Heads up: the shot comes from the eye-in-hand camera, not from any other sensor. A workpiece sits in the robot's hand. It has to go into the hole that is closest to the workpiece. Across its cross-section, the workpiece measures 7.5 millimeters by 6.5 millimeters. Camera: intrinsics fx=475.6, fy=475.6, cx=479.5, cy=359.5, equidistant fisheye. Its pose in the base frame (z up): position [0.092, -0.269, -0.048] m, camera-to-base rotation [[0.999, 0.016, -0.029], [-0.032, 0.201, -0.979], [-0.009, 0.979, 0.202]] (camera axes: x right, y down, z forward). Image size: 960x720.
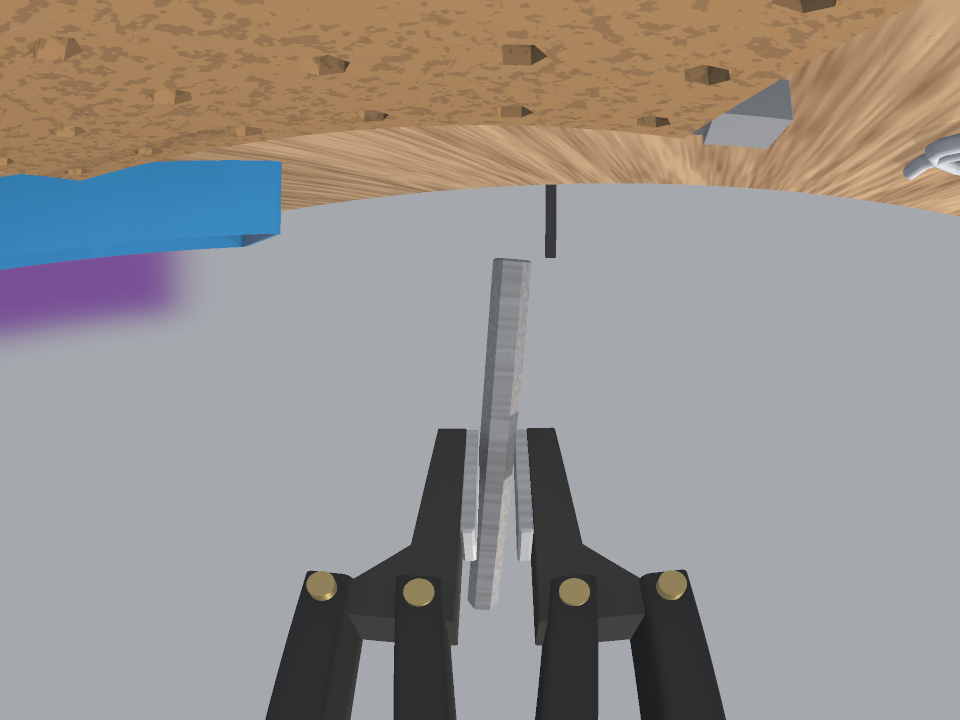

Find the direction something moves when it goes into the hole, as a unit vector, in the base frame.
[0.00, 0.00, -1.00]
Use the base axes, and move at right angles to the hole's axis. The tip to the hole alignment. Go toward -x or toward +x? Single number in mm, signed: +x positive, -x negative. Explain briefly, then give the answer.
Move to the right ≈ -0.3 mm, along [1.00, 0.03, 0.00]
Move away from the viewer ≈ 0.2 mm, along [0.03, -1.00, 0.00]
x: -0.3 × 1.0 + 0.2 × 0.03 = -0.3 mm
=> -0.3
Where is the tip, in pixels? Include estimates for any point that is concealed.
[512, 258]
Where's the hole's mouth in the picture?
[511, 112]
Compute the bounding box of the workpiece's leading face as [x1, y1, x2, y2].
[496, 257, 528, 260]
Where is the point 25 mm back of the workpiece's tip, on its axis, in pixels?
[502, 384]
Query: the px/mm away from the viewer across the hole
1.5
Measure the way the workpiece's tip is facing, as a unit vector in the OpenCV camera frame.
[0.07, -0.98, -0.20]
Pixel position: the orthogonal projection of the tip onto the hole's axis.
[510, 258]
